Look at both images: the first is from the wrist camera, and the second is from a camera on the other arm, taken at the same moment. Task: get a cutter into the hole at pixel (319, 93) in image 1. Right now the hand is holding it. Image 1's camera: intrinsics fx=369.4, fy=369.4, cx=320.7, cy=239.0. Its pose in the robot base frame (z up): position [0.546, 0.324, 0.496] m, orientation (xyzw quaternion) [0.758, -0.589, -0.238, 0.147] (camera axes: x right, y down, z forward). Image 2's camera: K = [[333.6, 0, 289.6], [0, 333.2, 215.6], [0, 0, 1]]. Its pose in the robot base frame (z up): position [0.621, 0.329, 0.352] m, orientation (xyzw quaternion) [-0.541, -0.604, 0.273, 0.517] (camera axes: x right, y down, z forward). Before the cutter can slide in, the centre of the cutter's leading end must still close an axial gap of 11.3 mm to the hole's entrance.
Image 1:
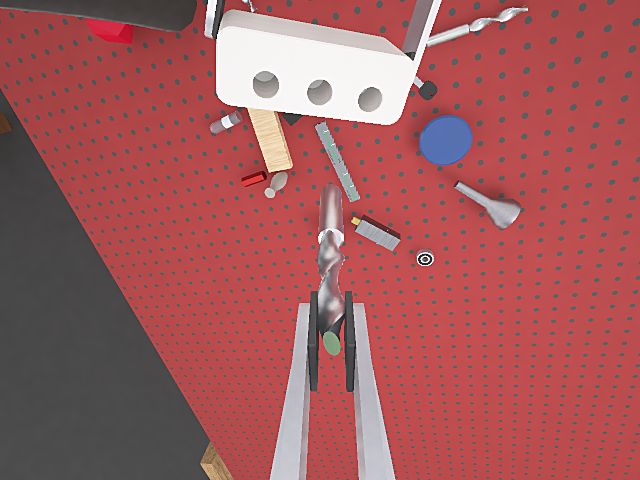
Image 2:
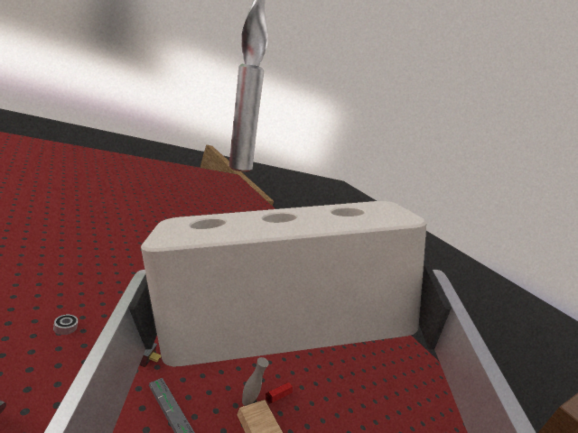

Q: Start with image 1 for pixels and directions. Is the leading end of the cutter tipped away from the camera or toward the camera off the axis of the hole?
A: Away

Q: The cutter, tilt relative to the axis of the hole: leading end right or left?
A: Right

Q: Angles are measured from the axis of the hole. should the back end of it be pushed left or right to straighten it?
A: right

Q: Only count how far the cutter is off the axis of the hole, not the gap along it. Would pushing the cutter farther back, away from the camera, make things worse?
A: Yes

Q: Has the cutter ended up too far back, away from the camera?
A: Yes
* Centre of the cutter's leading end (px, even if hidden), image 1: [330, 192]
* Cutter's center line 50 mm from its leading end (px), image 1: [331, 244]
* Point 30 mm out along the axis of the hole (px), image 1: [330, 117]
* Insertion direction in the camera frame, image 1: [-0.16, -0.64, 0.75]
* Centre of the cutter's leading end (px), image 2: [240, 169]
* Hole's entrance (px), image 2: [279, 217]
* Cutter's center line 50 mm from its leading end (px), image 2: [252, 57]
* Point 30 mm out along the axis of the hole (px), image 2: [274, 132]
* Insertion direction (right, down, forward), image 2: [0.04, 0.96, 0.29]
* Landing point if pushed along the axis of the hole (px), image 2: [242, 191]
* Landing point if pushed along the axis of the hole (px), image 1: [327, 181]
